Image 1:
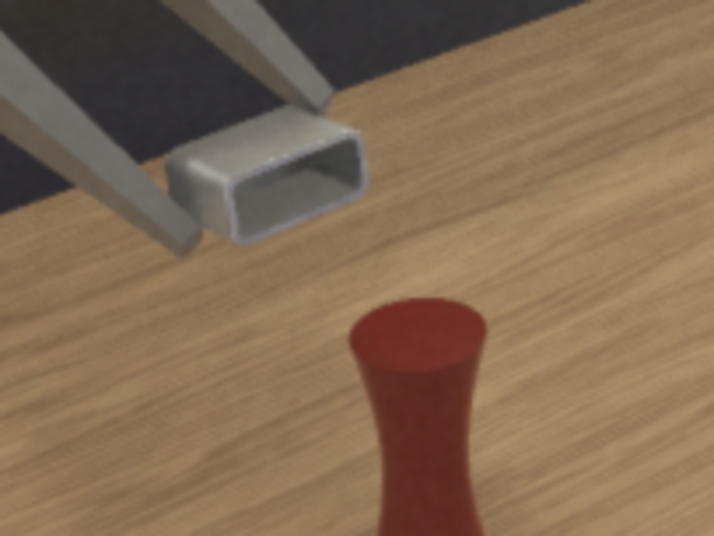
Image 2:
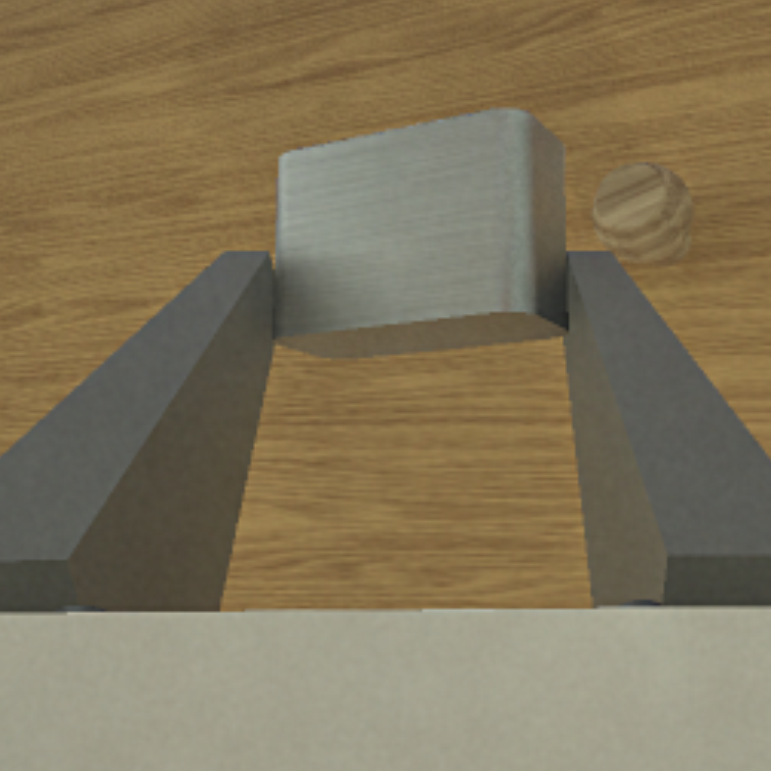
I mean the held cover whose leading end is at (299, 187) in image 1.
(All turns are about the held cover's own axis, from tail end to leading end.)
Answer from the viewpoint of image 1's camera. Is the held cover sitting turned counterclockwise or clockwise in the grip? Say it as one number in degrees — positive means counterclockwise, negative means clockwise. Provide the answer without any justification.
-26
